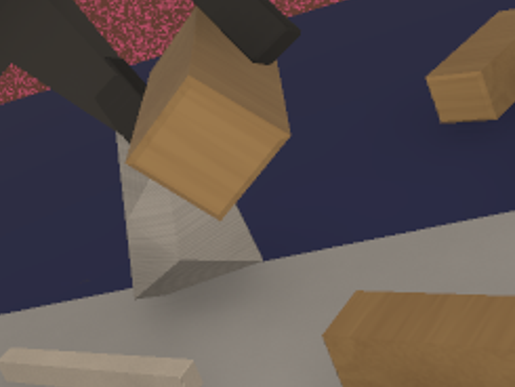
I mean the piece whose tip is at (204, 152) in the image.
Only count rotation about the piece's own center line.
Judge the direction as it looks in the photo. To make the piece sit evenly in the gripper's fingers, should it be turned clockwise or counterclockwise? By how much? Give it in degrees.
8 degrees clockwise

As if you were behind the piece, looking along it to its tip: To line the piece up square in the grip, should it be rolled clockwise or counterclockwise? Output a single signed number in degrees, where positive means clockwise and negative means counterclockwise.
-8

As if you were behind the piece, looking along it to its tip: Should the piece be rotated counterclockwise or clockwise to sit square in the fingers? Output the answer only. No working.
Counterclockwise

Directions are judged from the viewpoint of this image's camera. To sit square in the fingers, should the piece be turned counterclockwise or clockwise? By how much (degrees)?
8 degrees clockwise
